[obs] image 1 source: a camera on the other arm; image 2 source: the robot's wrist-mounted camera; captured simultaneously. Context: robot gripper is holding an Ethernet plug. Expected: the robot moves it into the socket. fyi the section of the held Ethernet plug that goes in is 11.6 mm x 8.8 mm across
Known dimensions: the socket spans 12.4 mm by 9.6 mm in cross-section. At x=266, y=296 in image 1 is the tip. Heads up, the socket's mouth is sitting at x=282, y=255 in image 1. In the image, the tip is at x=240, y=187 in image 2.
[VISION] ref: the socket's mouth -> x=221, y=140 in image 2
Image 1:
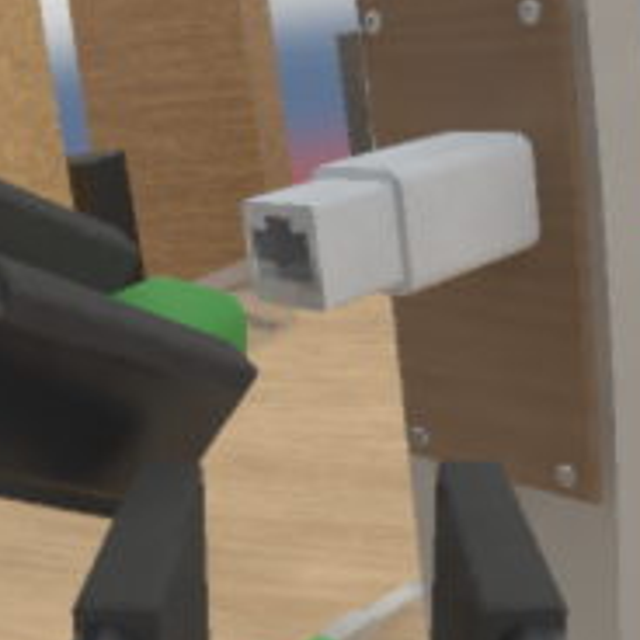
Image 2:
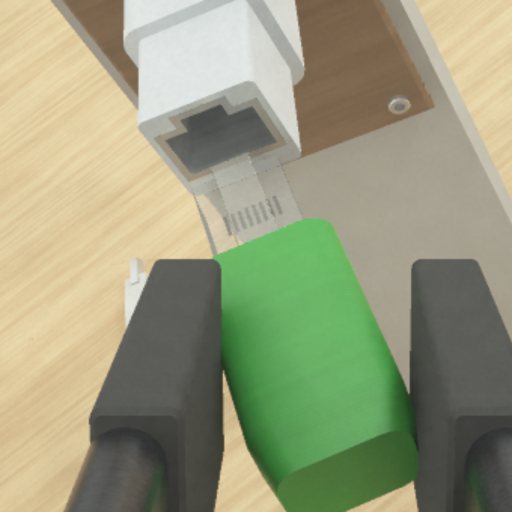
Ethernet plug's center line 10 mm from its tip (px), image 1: x=222, y=316
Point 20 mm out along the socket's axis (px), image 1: x=172, y=291
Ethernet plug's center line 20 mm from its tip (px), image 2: x=283, y=299
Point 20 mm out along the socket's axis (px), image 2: x=229, y=263
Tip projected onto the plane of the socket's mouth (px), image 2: x=239, y=164
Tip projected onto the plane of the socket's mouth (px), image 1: x=287, y=288
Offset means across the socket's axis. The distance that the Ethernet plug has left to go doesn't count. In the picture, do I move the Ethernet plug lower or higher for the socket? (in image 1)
Move it higher in the picture.
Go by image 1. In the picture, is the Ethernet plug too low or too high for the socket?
It's too low in the picture.
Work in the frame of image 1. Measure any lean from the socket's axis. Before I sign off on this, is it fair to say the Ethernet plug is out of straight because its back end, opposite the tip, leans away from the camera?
No
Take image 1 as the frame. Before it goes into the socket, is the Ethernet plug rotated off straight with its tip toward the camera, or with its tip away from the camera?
It's rotated with its tip away from the camera.
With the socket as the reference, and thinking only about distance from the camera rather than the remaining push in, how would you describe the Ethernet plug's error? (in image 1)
Further from the camera than the target
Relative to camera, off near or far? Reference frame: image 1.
Far
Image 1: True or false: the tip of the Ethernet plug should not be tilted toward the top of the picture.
True
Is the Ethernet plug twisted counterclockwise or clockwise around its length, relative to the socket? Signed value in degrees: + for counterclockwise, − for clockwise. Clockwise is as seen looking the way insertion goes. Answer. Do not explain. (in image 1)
-10
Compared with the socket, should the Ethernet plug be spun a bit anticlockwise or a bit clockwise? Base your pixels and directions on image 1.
anticlockwise
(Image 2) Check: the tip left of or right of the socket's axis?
Right
